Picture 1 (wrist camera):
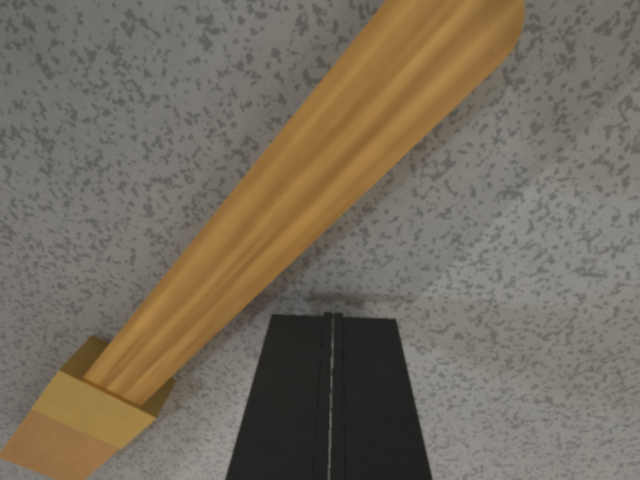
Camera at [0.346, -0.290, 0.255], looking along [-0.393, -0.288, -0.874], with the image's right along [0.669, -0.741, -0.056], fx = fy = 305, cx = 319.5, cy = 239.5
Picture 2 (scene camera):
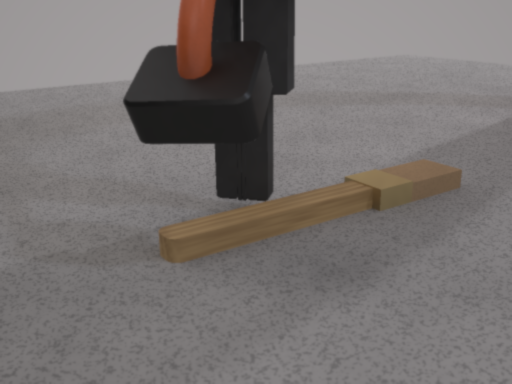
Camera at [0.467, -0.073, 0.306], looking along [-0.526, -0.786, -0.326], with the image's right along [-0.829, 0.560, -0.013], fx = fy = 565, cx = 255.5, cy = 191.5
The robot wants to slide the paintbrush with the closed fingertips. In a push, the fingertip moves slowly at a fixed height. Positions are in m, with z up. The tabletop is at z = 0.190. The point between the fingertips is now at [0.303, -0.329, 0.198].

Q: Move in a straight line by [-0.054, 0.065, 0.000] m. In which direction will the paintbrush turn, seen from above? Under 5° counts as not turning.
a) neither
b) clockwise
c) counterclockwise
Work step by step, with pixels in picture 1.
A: The push goes from [332, 333] to [15, 311].
In picture 1, it goes mostly left.
The center of mass is at [146, 350]. Projected to the push's height, it's at [143, 356].
The push's line passes above the center of mass.
Pushing left, above the center of mass, turns it counterclockwise.
Answer: c
